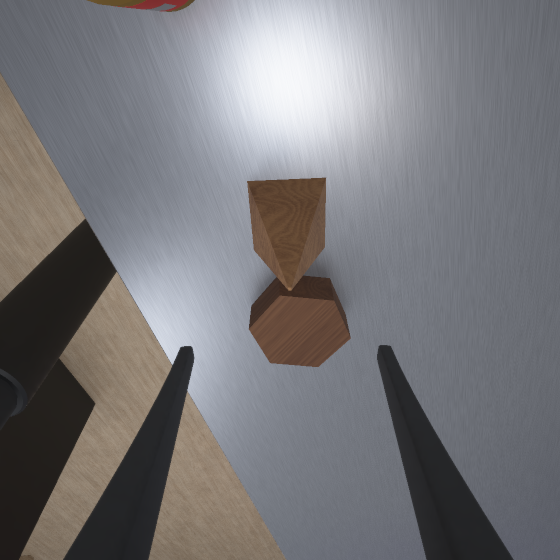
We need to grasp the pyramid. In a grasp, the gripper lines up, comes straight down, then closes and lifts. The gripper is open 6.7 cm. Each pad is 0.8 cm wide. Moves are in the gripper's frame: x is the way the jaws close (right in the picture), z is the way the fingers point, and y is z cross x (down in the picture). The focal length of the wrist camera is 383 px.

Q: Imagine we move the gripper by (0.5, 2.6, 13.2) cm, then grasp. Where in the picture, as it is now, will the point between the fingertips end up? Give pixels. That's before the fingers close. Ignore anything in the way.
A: (292, 242)

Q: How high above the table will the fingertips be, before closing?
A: 4.3 cm

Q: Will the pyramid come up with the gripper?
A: Yes
